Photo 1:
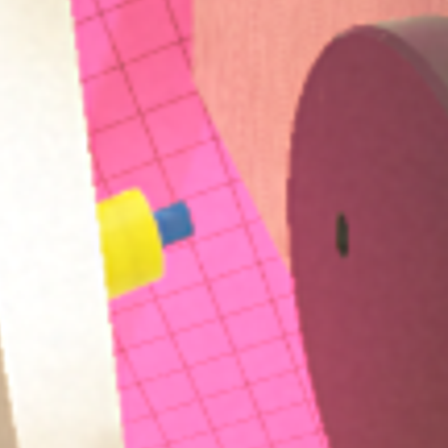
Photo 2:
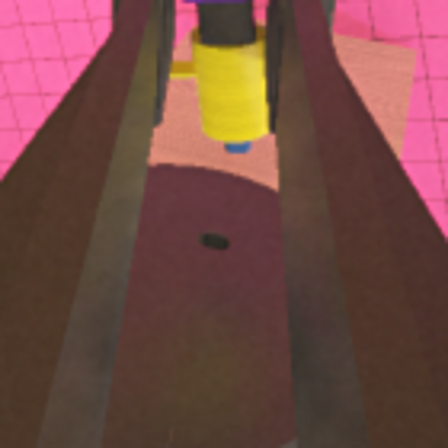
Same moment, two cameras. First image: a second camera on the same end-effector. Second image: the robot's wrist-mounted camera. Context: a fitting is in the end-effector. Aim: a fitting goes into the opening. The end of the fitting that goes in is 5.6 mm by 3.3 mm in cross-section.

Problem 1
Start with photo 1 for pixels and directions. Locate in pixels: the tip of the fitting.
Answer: [187, 218]

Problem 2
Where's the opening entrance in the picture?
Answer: [342, 235]

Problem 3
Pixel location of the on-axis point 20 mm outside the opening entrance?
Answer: [185, 256]

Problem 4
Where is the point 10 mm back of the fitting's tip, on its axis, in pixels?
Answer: [122, 244]

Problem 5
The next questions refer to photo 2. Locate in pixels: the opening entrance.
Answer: [214, 240]

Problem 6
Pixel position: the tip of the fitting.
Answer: [237, 146]

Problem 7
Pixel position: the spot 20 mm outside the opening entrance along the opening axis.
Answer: [220, 154]

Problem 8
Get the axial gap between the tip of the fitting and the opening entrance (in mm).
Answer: 18.4 mm

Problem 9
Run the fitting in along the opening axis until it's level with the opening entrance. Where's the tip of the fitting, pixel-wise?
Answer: [231, 224]

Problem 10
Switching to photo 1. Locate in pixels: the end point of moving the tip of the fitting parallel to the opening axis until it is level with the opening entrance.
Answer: [327, 198]

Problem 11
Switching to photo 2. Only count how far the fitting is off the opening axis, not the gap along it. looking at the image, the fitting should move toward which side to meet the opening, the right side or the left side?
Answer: the left side

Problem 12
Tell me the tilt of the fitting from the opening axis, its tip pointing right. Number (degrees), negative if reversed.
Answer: 6

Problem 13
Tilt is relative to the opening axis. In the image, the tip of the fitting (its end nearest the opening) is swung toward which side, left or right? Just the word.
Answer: right

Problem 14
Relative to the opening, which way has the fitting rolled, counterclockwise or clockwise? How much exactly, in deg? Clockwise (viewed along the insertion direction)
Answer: Hard to tell from this view: probably between 13 deg clockwise and 25 deg counterclockwise. A closer look or another angle would help.

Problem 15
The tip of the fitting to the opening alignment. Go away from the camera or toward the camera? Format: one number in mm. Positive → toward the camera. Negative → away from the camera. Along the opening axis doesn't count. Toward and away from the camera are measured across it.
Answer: 5.3

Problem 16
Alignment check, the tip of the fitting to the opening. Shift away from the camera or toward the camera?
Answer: toward

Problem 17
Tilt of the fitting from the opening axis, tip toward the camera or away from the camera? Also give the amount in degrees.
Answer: away, 19 deg

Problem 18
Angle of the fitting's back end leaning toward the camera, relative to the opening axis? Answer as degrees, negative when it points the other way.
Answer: 19

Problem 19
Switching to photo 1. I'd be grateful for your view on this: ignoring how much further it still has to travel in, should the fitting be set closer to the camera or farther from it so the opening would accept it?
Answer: closer
